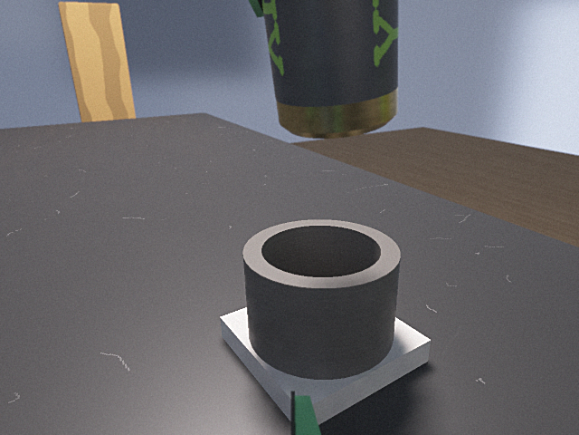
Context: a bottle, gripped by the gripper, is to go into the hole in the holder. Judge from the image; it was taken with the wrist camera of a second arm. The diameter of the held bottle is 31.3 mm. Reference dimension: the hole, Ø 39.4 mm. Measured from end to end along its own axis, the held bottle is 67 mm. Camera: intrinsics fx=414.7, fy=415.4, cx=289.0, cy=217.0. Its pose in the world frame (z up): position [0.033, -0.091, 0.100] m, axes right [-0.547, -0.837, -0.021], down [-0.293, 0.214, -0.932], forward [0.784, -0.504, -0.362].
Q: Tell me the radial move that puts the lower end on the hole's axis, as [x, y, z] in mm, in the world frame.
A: [11.7, -3.5, 0.0]

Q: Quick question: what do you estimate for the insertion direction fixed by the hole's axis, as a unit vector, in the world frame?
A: [0.00, 0.00, -1.00]

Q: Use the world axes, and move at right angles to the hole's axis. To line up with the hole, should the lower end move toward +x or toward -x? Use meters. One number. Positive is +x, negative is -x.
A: 0.012

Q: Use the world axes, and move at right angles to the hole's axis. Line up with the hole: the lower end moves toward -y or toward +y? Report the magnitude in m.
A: -y, 0.003 m

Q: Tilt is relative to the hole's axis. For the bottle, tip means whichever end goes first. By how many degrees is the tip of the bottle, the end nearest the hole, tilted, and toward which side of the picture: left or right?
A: 5° to the right

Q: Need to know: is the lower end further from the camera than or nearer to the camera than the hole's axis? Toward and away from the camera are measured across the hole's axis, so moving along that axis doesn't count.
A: Nearer

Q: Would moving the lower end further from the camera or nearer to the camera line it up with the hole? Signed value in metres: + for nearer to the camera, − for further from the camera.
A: -0.011

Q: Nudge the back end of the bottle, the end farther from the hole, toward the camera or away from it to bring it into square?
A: Away from it

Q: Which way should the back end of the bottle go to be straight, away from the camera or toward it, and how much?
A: Away from the camera, 8 degrees.

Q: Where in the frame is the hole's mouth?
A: [320, 248]

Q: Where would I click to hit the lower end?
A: [337, 121]

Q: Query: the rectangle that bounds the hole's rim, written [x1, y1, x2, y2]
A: [261, 225, 380, 277]

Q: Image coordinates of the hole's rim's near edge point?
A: [319, 277]

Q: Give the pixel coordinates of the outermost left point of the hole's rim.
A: [262, 246]

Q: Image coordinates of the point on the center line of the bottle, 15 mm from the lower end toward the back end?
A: [333, 63]

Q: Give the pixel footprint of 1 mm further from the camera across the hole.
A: 1.3

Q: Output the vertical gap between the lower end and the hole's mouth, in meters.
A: 0.043 m

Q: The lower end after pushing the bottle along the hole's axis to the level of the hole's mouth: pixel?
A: [334, 264]

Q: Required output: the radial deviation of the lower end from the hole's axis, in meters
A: 0.012 m
